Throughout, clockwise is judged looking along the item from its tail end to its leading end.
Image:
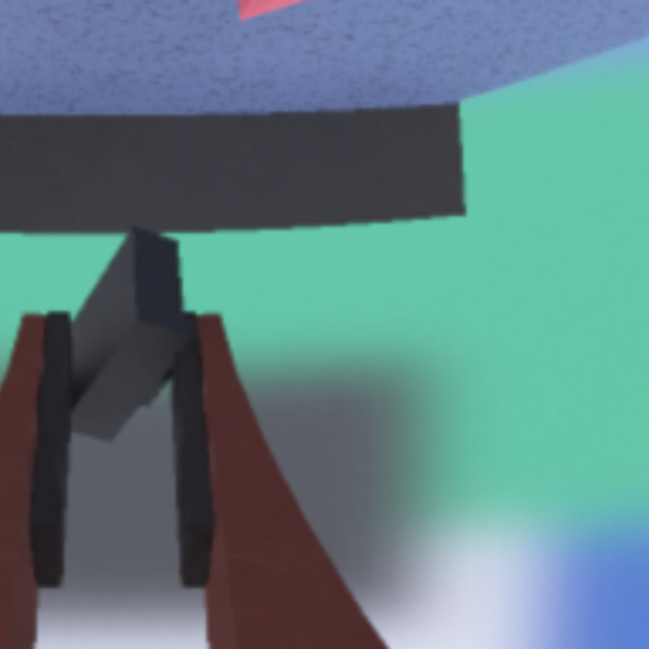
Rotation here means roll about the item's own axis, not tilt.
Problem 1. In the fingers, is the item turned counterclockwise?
no
